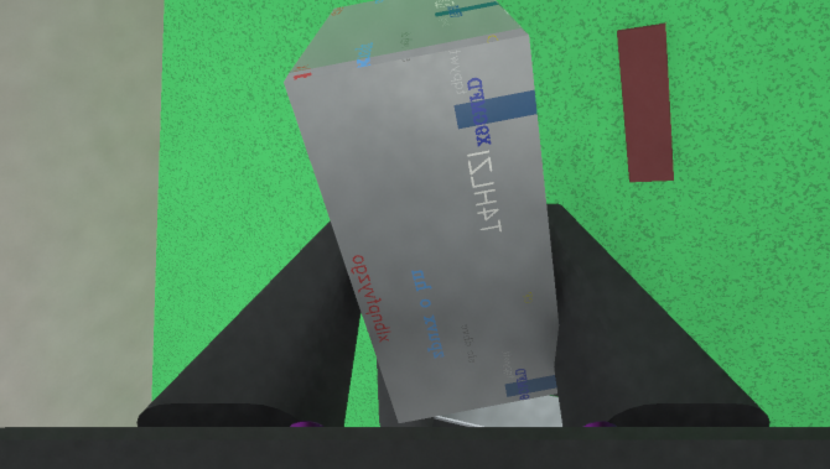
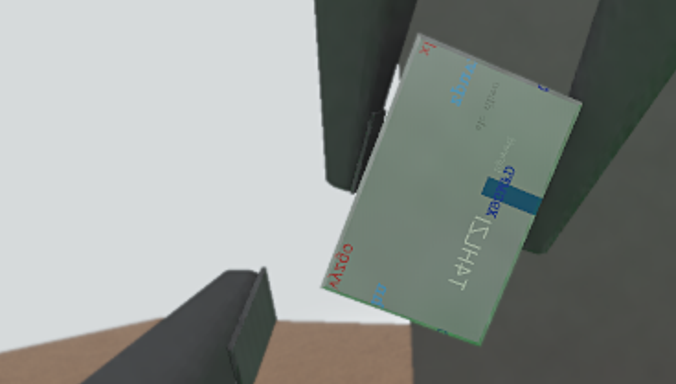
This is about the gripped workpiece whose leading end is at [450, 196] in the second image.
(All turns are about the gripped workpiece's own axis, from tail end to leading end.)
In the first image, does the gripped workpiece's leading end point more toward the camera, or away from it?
away
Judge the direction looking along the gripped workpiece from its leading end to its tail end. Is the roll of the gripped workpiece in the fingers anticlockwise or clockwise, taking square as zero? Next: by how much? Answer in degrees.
clockwise, 5°
